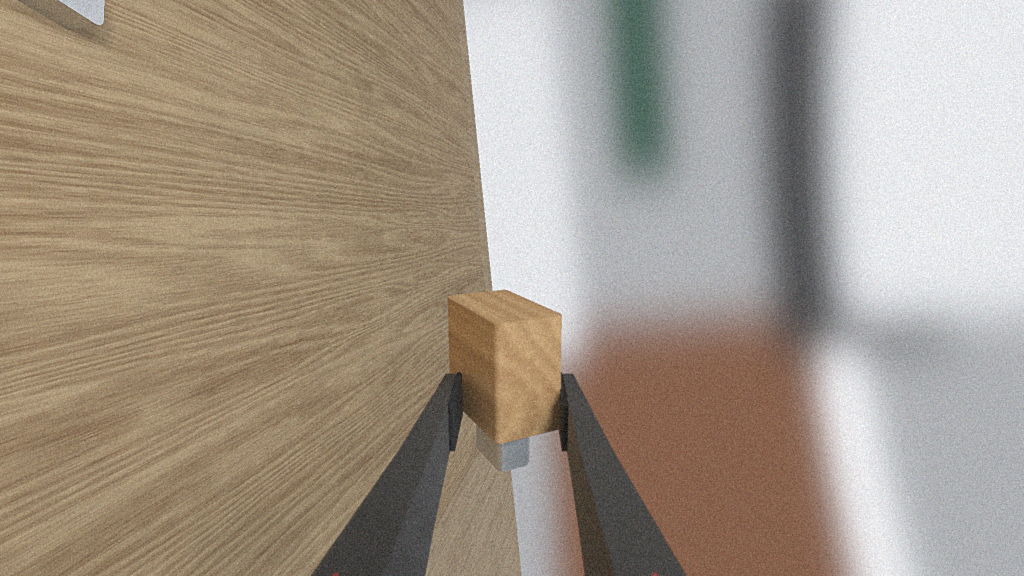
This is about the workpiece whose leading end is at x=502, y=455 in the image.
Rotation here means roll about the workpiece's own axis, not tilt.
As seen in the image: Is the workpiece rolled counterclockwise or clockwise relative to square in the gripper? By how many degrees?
27° counterclockwise

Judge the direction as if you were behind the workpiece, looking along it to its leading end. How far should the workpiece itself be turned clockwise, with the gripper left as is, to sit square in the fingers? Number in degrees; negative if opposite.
27

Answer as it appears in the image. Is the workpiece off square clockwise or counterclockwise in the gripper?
Counterclockwise

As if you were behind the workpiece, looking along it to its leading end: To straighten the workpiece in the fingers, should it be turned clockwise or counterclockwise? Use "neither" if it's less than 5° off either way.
Clockwise

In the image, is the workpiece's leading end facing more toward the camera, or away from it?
Away
